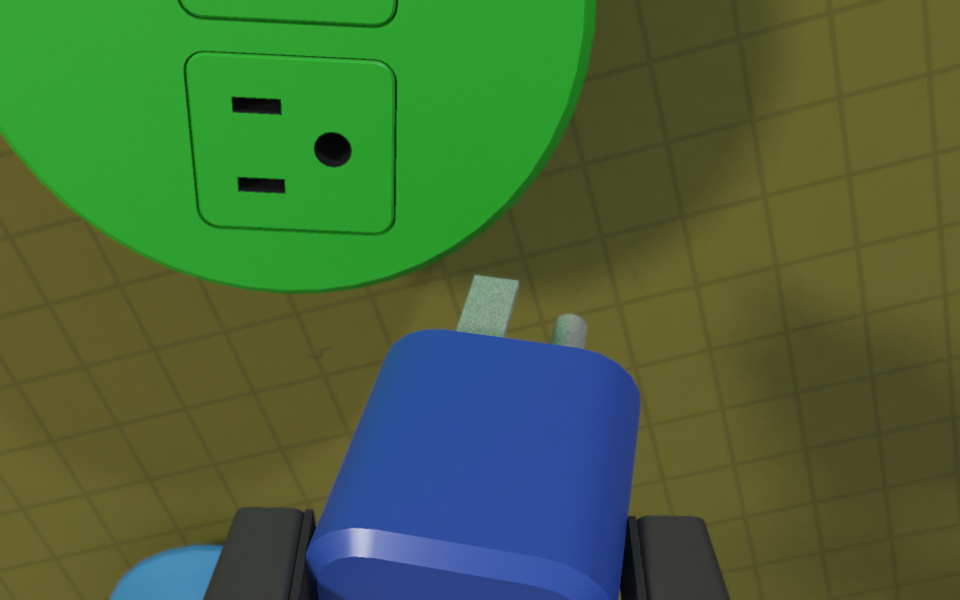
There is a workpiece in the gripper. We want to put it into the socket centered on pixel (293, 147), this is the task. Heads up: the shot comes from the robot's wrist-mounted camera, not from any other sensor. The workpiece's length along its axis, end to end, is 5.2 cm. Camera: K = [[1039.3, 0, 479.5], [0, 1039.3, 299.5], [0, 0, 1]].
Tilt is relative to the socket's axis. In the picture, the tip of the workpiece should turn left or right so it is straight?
left

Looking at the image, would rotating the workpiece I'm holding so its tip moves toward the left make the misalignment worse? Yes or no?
No

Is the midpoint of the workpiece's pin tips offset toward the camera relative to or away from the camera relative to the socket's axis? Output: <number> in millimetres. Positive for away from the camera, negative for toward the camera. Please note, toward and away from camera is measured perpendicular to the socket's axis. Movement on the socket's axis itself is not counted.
14

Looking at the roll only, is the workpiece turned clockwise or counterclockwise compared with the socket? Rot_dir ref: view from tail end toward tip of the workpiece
counterclockwise

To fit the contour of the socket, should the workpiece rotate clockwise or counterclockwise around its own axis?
clockwise

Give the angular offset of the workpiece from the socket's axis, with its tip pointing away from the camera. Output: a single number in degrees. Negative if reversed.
-10

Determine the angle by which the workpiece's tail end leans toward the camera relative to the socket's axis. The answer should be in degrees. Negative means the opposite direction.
-10
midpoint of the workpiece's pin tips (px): [531, 319]
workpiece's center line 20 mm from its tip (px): [506, 416]
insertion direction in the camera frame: [0.00, -0.51, 0.86]
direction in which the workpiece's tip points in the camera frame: [0.20, -0.62, 0.76]
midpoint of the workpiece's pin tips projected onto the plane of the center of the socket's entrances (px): [526, 264]
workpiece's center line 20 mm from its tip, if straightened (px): [537, 400]
